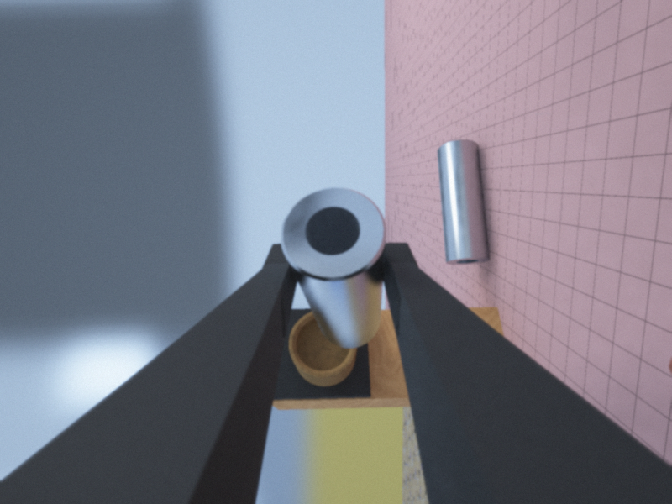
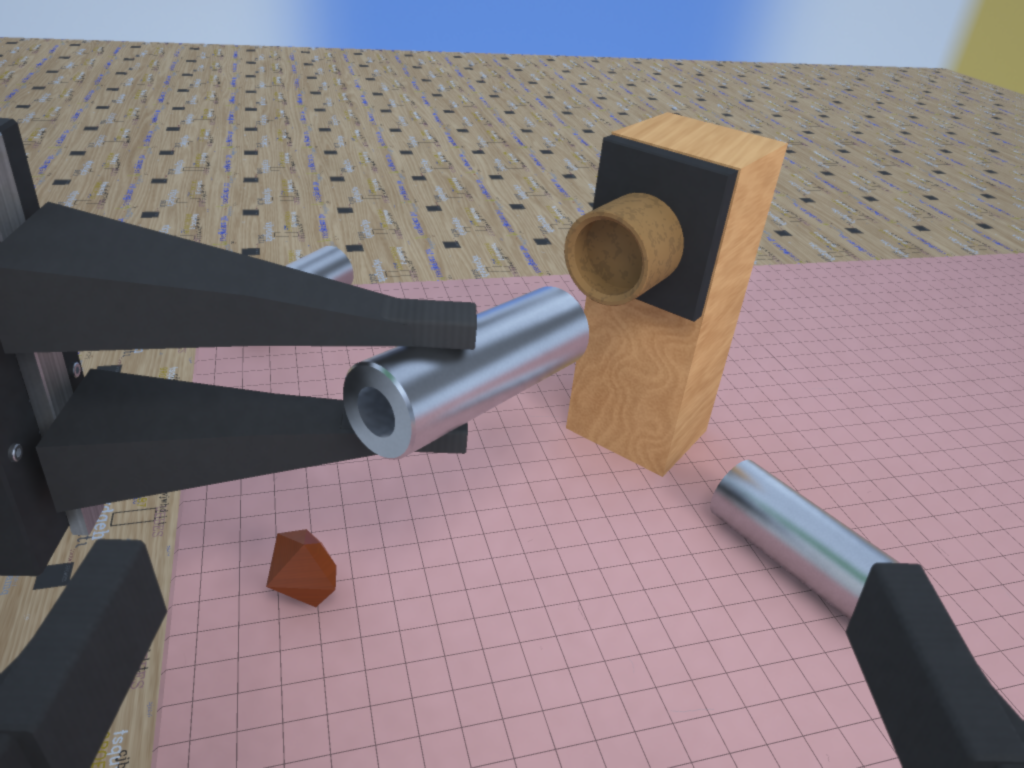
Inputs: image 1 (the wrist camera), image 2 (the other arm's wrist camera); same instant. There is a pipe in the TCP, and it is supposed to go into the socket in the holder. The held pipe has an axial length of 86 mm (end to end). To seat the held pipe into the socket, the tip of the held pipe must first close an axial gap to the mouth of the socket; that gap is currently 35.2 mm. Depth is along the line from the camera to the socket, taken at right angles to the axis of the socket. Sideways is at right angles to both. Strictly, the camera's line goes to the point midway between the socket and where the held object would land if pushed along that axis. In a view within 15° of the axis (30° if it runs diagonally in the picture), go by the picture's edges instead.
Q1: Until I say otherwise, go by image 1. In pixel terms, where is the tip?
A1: (349, 316)

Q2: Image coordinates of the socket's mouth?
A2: (322, 342)

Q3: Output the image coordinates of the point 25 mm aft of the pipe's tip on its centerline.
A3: (346, 300)

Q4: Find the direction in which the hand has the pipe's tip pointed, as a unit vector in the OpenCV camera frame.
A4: [0.08, 0.43, 0.90]

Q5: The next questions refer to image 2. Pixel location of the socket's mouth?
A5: (604, 259)

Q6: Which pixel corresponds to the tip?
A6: (554, 326)

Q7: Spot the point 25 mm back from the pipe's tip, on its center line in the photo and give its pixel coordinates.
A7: (511, 347)

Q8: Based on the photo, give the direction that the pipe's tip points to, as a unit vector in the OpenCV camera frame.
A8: [0.62, -0.33, 0.71]

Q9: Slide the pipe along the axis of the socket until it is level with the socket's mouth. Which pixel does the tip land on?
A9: (605, 294)

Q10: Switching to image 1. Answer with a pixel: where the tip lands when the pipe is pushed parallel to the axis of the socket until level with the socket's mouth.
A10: (348, 336)

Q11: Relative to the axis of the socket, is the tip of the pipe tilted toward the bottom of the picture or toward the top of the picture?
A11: up

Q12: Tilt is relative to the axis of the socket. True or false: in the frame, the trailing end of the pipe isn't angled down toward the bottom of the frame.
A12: False

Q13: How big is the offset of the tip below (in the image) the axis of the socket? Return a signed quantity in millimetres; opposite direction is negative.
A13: -2.9

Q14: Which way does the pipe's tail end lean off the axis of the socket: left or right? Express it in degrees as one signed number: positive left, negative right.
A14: +4

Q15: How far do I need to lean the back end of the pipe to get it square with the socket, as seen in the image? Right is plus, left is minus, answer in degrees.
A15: 4°

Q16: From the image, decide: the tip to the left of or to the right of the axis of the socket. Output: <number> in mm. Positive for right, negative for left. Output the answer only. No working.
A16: +13.8

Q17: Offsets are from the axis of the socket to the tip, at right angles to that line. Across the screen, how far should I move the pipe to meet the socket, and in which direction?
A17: 13.8 mm to the left

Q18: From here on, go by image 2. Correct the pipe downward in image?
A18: No

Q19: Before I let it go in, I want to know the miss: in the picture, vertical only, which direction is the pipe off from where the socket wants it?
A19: Down
